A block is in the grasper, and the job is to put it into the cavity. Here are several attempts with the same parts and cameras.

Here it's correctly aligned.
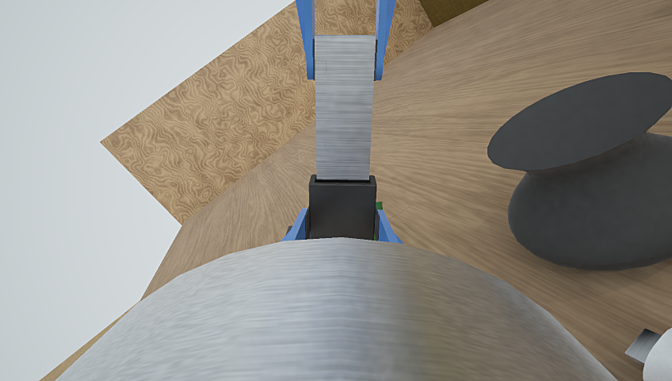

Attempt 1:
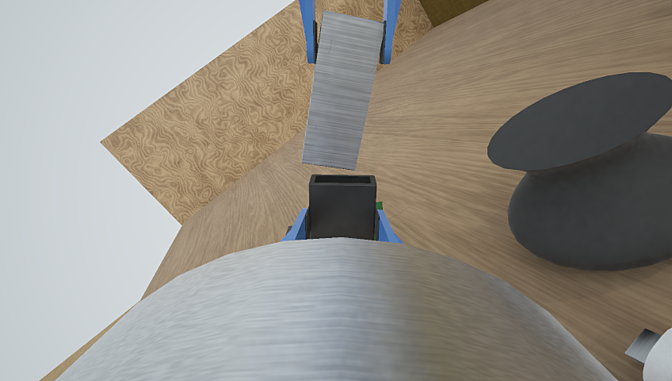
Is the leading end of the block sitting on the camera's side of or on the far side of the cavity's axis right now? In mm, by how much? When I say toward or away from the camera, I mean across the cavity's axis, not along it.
2.6 mm to the camera's side
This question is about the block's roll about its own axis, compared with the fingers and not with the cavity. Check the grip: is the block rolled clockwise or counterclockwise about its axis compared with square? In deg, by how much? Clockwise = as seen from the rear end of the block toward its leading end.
7.0° counterclockwise
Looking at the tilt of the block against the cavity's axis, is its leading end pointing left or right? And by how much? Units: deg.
9.6° left
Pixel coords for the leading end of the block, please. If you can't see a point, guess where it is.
(328, 164)
